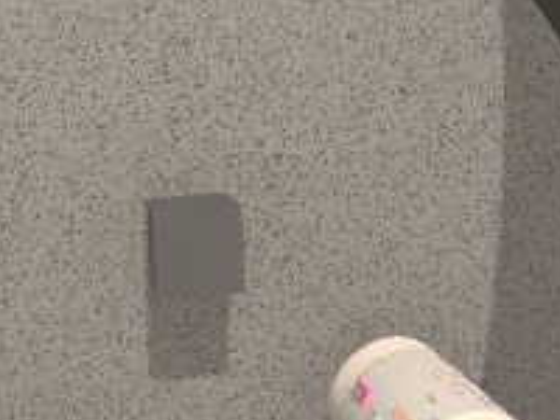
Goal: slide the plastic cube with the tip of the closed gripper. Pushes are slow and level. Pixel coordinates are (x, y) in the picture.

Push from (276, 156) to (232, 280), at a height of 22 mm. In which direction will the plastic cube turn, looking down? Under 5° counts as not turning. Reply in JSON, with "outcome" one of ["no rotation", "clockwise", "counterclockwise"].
{"outcome": "clockwise"}
